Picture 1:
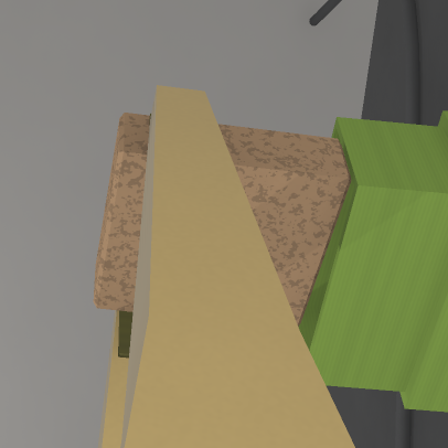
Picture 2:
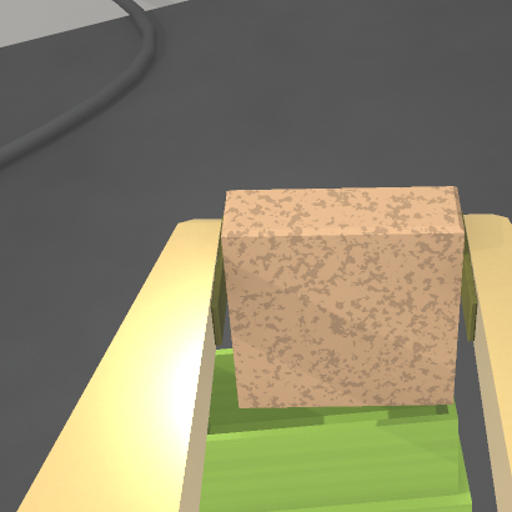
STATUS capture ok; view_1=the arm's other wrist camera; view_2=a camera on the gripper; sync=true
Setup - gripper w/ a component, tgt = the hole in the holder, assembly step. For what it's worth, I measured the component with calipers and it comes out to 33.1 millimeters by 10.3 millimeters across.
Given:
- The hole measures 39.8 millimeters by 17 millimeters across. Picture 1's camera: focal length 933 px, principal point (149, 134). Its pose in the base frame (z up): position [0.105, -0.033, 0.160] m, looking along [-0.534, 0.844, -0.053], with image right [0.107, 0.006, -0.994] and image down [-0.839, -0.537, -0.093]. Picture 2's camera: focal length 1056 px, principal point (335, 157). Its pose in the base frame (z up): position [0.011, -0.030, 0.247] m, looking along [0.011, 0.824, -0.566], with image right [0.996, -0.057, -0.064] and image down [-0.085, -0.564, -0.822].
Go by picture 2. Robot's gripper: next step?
Tilt the component's back end 3° left, pivoting on its leading end. Turn it 3° counterclockwise, as seen from its back end. Move the component 4.4 mm left. Then slide it straight in.
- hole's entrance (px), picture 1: (319, 252)
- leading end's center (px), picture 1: (320, 237)
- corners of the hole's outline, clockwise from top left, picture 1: (336, 127), (354, 187), (303, 373), (291, 305)
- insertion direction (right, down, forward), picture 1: [0.99, 0.09, 0.05]
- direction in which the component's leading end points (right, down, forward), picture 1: [0.99, 0.12, 0.09]
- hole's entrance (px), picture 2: (317, 384)
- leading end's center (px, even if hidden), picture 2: (345, 384)
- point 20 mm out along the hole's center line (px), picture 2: (308, 290)
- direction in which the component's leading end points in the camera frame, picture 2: [0.02, 0.81, 0.58]
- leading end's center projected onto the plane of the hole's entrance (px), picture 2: (345, 388)
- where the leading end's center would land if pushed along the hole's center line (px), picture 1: (326, 238)
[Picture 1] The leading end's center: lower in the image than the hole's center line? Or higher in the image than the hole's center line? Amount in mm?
higher, 2.6 mm
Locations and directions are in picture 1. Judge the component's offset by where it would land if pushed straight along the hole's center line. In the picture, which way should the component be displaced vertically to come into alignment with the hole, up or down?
Down
